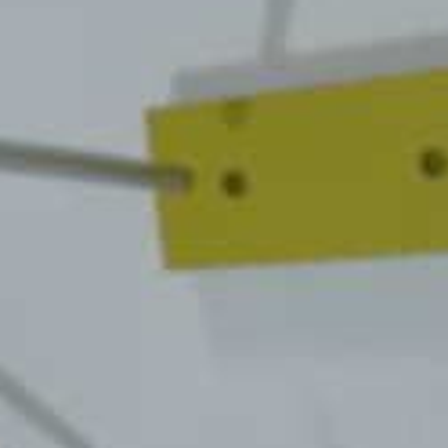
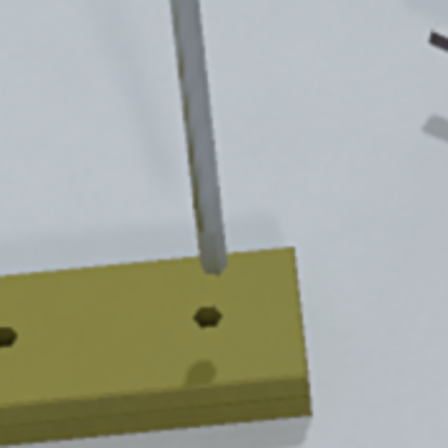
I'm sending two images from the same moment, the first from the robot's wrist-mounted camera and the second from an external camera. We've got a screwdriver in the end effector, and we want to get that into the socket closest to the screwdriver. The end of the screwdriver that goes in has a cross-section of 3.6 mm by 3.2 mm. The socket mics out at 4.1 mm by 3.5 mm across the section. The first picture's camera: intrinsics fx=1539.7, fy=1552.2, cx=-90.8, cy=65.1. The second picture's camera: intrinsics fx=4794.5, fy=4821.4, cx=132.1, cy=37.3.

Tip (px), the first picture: [184, 179]
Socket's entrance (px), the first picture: [234, 183]
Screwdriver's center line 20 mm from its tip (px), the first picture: [109, 169]
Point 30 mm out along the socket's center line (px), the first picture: [130, 201]
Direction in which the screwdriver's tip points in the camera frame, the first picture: [0.59, 0.12, 0.80]
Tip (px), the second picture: [214, 265]
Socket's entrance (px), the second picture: [207, 317]
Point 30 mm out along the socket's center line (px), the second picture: [191, 163]
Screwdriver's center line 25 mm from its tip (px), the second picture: [201, 154]
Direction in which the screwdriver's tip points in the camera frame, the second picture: [0.08, 0.59, 0.80]
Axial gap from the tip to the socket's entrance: 12 mm
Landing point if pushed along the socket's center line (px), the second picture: [220, 324]
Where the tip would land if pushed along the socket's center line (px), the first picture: [222, 173]
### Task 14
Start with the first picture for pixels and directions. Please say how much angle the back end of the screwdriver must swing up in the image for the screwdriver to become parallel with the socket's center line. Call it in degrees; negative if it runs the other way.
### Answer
-7
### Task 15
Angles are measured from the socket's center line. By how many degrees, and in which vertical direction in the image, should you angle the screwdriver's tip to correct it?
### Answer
7° up
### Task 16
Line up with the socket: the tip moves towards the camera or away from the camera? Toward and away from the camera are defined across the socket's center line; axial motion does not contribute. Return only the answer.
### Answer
Towards
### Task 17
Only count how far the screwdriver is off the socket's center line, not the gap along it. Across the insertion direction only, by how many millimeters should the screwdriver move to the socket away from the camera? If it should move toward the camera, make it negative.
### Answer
-1 mm
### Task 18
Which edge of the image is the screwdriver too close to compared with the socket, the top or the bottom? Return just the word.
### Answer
top
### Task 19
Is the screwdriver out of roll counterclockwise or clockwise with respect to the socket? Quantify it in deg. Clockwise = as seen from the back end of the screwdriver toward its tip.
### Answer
Hard to tell from this view: somewhere between 14° clockwise and 14° counterclockwise. A closer look or another angle would help.
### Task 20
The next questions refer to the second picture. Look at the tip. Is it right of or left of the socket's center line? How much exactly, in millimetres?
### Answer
2 mm right
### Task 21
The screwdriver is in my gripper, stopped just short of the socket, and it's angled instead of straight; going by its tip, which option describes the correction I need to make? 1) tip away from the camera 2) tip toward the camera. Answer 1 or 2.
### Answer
2
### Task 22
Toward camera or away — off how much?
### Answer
2 mm toward the camera.
